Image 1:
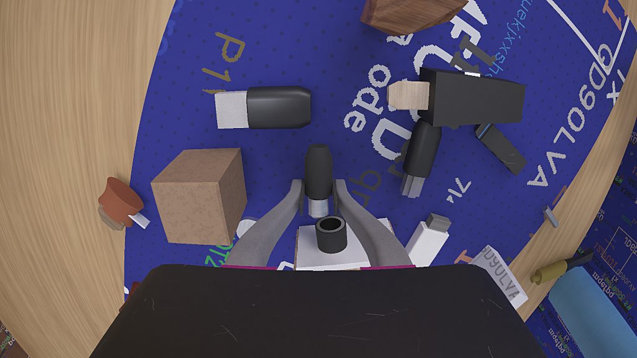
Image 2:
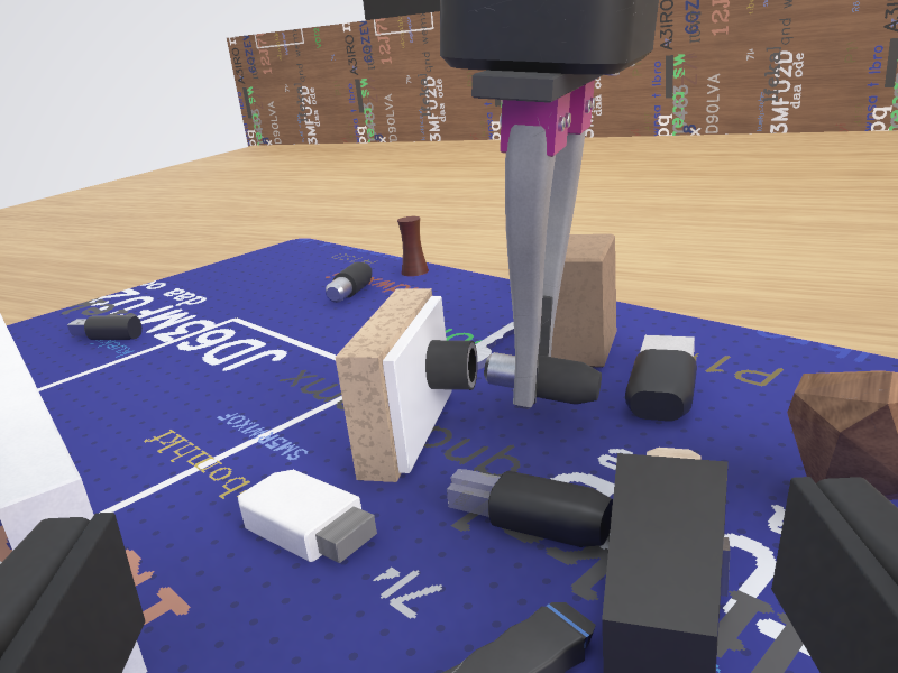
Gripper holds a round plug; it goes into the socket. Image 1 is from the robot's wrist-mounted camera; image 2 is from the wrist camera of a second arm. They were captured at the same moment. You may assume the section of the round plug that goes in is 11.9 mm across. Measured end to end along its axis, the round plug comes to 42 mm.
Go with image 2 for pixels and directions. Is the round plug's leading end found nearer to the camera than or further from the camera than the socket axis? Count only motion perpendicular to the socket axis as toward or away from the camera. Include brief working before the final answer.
Image 2: tip at (487, 367), socket at (472, 365)
Image 1: tip at (318, 215), socket at (330, 224)
Let g be the gap along the axis, d the offset away from image 2's camera, and s the offset downward in image 2
s ≈ 0.7 mm
In image 2 it looks 5.6 mm out along the axis: 0.97 g + 0.23 d = 5.6
In image 1 it looks -6.5 mm across the axis (right is positive): -0.89 d + 0.45 s = -6.5
Solving: g = 4.0 mm, d = 7.7 mm
Answer: further
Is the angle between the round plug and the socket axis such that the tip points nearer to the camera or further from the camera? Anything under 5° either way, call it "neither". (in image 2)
neither
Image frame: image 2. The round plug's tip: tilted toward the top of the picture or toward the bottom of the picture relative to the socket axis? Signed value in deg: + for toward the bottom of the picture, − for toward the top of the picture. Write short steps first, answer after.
Tip at (487, 367)
30 mm back along its center line: (566, 381)
If it were straight, that would be at (568, 368)
The difference has a component of 12.7 px toward the bottom of the picture
At about 2.77 px/mm, that's 12.7 / 2.77 = 4.6 mm
Its back end leans asin(4.6 / 30) = 9° that way, so its tip points toward the top of the picture
Answer: -9
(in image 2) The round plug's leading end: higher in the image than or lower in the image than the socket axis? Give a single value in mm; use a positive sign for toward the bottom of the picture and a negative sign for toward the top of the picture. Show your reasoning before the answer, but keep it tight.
Tip at (487, 367), socket at (472, 365)
Gap along the axis ≈ 4.0 mm
Pushed straight in, it lands at (476, 367)
Its miss has a component of 1.9 px toward the bottom of the picture
Scale that way ≈ 2.71 px/mm
Offset = 1.9 / 2.71 = 0.7 mm
Answer: 0.7
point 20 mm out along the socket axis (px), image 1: (327, 194)
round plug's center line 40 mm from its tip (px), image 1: (318, 148)
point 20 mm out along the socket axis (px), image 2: (526, 365)
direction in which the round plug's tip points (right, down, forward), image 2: [-0.94, -0.15, 0.30]
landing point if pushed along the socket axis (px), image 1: (319, 221)
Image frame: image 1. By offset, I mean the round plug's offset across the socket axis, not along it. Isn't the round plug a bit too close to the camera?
No
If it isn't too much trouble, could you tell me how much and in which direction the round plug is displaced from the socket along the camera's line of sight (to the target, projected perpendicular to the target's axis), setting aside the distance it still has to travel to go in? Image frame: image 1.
4.2 mm away from the camera
